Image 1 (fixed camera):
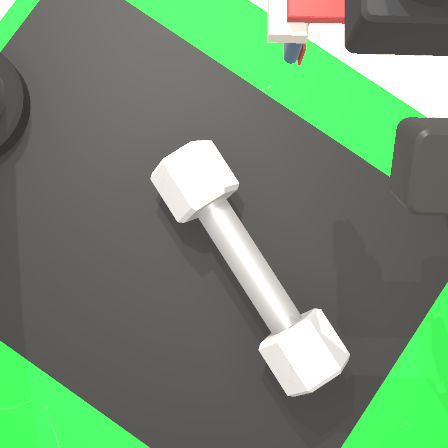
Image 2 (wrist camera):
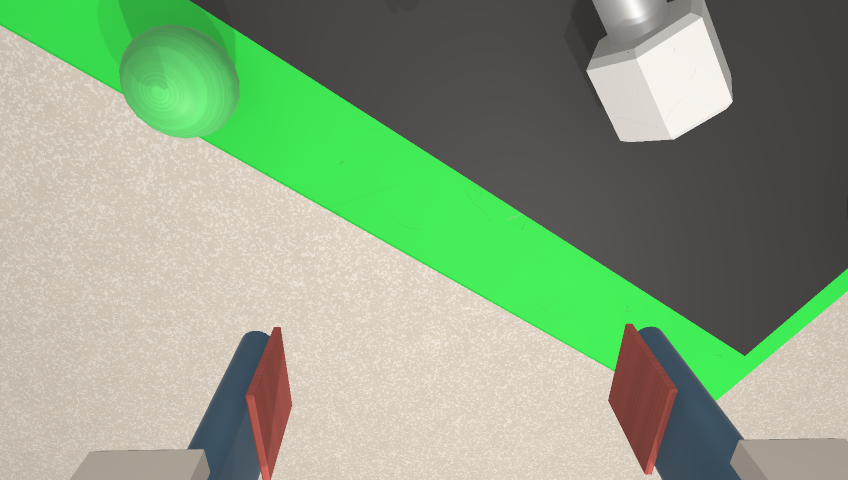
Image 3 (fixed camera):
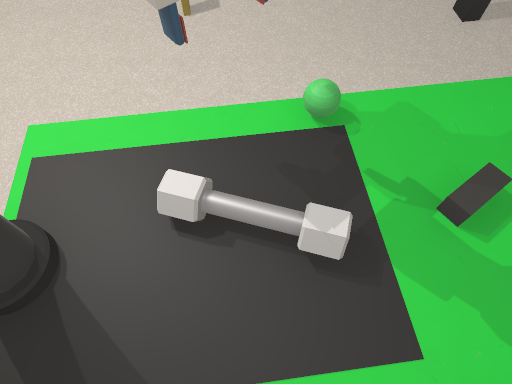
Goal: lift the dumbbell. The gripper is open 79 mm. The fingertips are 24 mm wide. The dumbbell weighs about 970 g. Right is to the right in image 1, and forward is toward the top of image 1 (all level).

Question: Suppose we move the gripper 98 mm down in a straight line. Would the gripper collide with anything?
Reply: No
